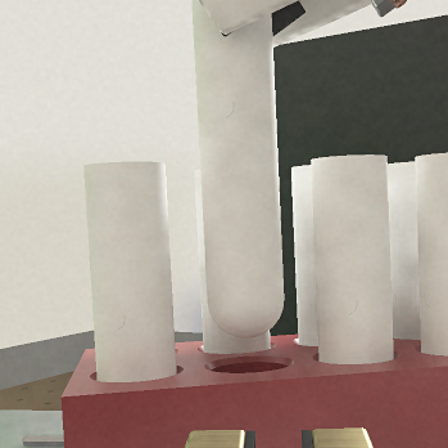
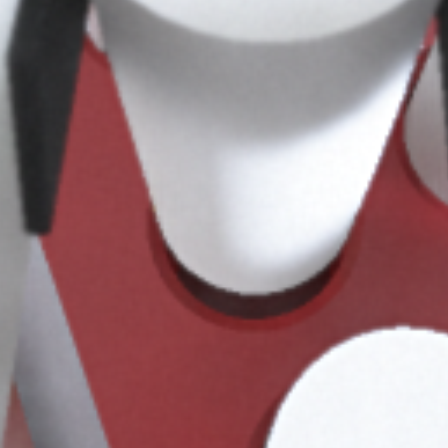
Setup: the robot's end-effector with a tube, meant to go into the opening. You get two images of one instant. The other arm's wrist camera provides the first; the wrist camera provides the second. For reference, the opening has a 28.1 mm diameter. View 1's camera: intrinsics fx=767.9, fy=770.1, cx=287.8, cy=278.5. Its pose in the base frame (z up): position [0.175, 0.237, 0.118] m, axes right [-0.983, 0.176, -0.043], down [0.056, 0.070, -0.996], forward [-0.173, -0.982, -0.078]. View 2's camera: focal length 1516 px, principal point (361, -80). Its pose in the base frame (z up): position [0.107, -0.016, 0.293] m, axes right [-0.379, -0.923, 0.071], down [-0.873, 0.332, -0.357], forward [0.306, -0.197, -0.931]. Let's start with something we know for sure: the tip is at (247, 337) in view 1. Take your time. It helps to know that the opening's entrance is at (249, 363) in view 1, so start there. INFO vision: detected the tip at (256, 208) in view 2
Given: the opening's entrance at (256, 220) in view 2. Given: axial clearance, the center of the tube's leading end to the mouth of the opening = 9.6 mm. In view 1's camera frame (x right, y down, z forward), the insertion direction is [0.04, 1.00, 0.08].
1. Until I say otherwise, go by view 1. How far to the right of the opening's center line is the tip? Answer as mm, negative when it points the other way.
0
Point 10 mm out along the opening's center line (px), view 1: (247, 336)
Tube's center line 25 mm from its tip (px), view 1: (244, 266)
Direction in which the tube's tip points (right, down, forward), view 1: [0.04, 1.00, 0.08]
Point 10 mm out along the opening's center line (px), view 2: (256, 208)
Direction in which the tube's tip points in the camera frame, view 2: [-0.07, 0.36, 0.93]
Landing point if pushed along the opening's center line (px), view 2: (255, 219)
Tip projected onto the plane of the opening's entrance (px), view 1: (248, 363)
